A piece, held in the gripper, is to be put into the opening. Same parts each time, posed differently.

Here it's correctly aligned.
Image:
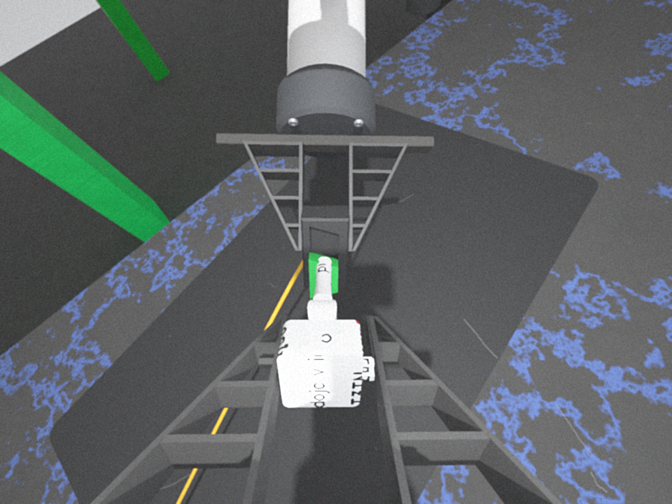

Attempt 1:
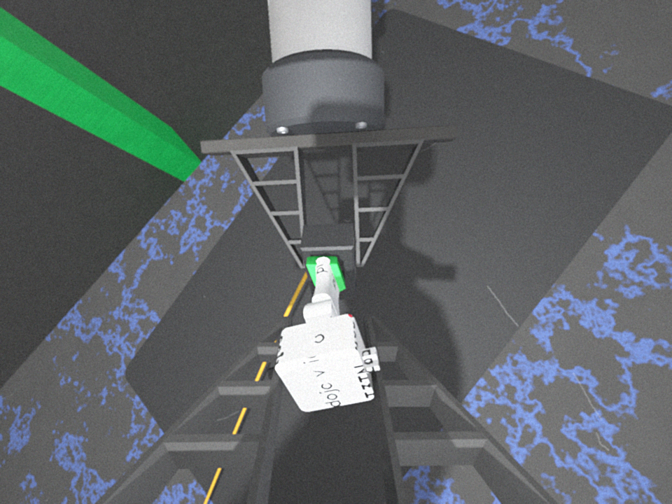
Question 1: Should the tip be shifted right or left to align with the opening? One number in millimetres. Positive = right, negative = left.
0.7
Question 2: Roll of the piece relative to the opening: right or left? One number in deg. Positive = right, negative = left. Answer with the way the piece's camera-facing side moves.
-12
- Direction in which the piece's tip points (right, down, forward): [-0.02, -0.53, 0.85]

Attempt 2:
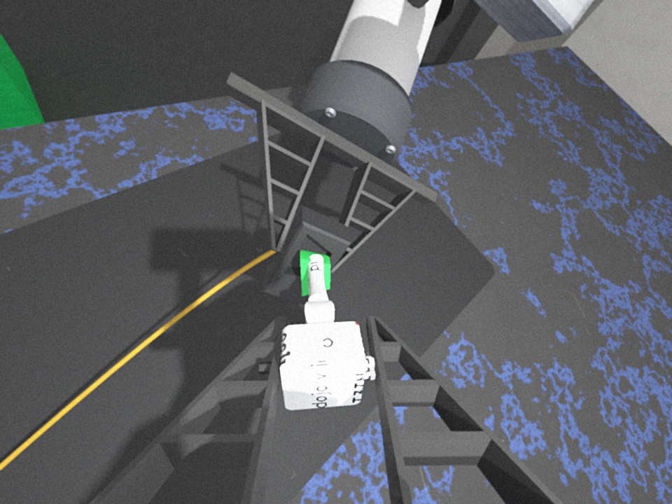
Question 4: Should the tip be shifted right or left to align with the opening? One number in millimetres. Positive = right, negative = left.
-2.2
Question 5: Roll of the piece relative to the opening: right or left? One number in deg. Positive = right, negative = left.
-29
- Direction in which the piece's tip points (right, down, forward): [-0.10, -0.58, 0.81]

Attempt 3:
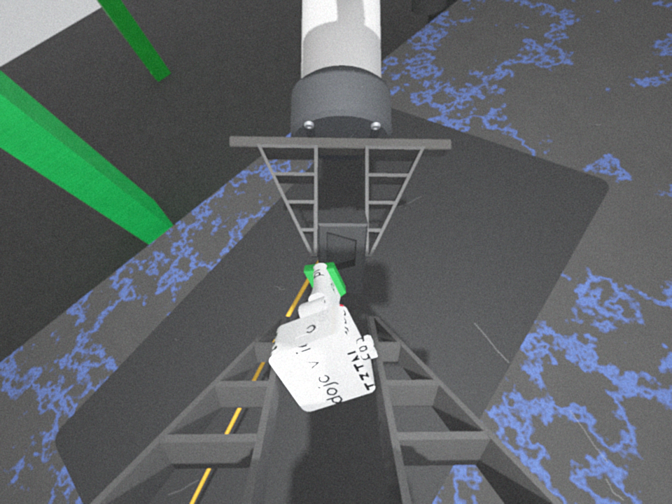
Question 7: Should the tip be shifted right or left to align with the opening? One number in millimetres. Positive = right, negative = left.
7.1
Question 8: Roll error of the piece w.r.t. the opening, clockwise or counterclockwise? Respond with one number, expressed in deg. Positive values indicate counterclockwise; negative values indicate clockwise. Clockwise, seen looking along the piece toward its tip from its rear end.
25
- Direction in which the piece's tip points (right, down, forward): [-0.01, -0.42, 0.91]
